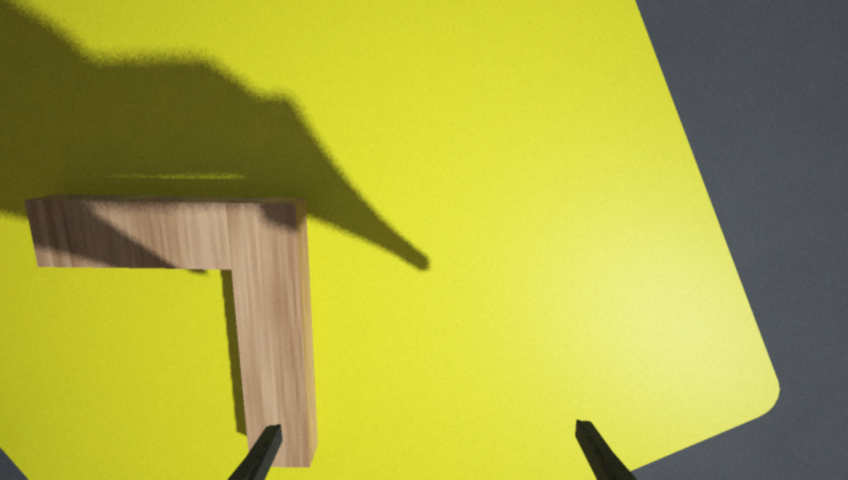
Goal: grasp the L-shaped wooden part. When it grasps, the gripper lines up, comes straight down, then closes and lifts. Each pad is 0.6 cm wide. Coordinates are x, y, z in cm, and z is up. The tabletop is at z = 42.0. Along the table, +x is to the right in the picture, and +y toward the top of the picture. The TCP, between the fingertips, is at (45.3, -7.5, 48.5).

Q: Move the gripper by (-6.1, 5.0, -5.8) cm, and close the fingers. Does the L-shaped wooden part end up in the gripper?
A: No
